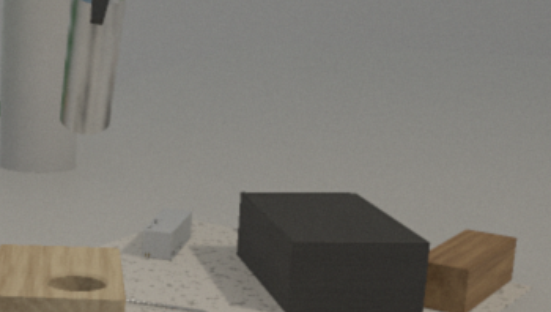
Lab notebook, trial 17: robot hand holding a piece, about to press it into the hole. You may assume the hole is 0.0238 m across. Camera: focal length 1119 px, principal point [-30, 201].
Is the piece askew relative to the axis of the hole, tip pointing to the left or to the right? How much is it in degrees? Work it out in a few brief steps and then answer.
Tip at [84, 122]
30 mm back along its center line: [91, 58]
If it were straight, that would be at [87, 45]
The difference has a component of 5.0 px to the right
At about 2.65 px/mm, that's 5.0 / 2.65 = 1.9 mm
Its upper end leans asin(1.9 / 30) = 4° that way, so its tip points to the left
Answer: left, 4 degrees
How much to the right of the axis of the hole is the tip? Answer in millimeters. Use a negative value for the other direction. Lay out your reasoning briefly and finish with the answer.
Tip at [84, 122], hole at [76, 281]
Gap along the axis ≈ 63.8 mm
Pushed straight in, it lands at [79, 278]
Its miss has a component of 3.1 px to the right
Scale that way ≈ 2.5 px/mm
Offset = 3.1 / 2.5 = 1.2 mm
Answer: 1.2
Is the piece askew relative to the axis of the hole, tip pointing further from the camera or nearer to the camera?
further
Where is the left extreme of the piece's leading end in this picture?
[64, 121]
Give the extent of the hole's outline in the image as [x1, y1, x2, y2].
[47, 272, 106, 290]
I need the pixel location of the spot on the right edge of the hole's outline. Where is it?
[106, 282]
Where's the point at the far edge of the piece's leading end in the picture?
[85, 110]
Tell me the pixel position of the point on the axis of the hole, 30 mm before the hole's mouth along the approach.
[78, 208]
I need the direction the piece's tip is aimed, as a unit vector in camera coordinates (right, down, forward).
[-0.02, 0.75, 0.66]
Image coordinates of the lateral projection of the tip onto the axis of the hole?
[81, 124]
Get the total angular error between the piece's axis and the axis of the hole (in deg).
28 degrees
